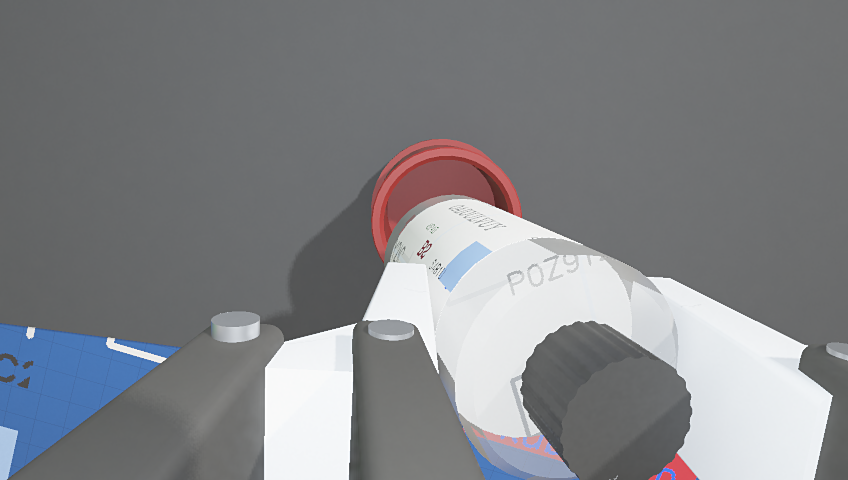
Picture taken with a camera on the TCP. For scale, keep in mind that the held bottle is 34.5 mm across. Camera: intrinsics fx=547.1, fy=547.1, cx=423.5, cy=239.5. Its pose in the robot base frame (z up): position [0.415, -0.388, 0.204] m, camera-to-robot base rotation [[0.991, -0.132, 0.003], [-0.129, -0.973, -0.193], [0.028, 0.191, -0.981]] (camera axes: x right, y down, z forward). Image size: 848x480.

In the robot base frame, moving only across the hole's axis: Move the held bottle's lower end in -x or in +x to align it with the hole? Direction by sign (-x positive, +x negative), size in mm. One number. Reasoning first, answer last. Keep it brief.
Move right ≈ 1.3 mm, along [0.99, -0.13, 0.00]
Move down in the image ≈ -5.4 mm, along [-0.13, -0.99, 0.00]
x: 1.3 × 0.99 + -5.4 × -0.13 = 2.0 mm
Answer: -2.0
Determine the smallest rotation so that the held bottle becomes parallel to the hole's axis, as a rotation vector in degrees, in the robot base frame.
[-2, -11, 0]
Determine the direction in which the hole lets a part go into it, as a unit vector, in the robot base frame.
[0.00, 0.00, -1.00]
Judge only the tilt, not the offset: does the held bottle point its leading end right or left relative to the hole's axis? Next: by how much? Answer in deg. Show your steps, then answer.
Leading end at [448, 259]
50 mm back along its center line: [521, 327]
If it were straight, that would be at [469, 324]
The difference has a component of 53.6 px right
At about 5.75 px/mm, that's 53.6 / 5.75 = 9.3 mm
Its tail end leans asin(9.3 / 50) = 11° that way, so its leading end points left
Answer: 11° left
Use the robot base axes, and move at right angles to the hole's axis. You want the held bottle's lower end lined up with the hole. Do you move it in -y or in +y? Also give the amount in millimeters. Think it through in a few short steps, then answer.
Move right ≈ 1.3 mm, along [0.99, -0.13, 0.00]
Move down in the image ≈ -5.4 mm, along [-0.13, -0.99, 0.00]
y: 1.3 × -0.13 + -5.4 × -0.99 = 5.2 mm
Answer: 5.2 mm +y
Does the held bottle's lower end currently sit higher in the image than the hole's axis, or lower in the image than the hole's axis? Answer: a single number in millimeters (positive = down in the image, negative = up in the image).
5.4
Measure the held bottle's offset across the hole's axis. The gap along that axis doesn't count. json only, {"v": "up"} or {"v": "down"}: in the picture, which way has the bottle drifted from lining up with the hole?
{"v": "down"}
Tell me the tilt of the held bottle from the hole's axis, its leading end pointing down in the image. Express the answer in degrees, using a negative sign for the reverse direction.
-1
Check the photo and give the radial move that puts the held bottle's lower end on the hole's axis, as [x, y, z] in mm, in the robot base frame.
[2.0, 5.2, 0.0]
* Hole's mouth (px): [447, 223]
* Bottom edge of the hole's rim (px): [446, 285]
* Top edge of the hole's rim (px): [447, 160]
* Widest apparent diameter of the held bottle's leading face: 116 px
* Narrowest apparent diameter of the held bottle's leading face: 108 px
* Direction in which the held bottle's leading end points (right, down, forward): [-0.21, -0.20, 0.96]
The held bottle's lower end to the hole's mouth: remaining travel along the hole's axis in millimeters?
Unclear from nearly end-on: about 9 to 26 mm. A look from the side would settle it.
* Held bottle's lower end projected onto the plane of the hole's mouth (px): [442, 241]
